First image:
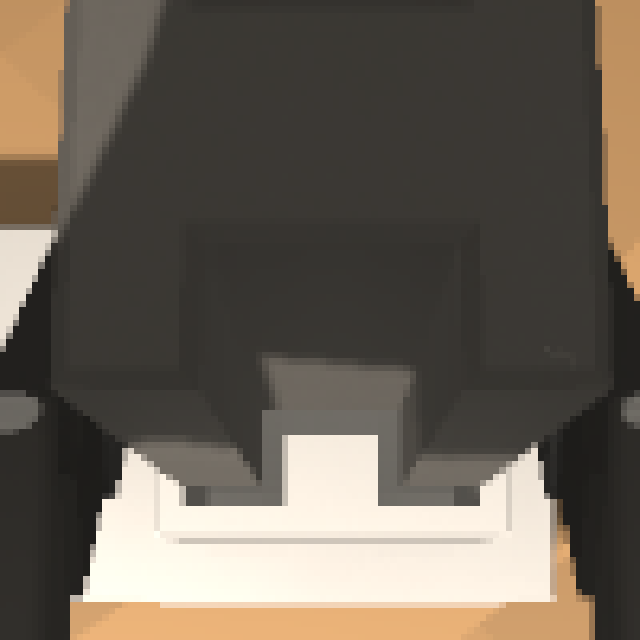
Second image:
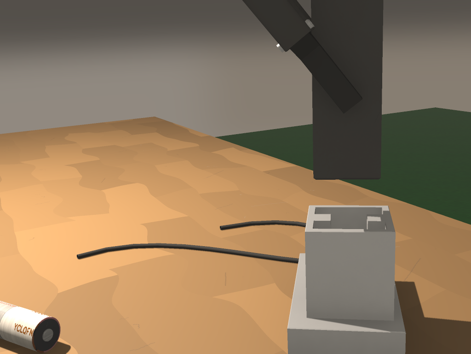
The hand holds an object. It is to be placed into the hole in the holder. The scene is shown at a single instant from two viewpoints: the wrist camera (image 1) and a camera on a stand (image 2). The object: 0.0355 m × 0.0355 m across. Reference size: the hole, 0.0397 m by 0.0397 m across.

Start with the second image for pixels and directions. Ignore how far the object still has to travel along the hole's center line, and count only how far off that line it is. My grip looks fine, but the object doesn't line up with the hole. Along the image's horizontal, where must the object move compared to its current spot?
To the right of it.
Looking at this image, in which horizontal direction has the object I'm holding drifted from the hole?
To the left.
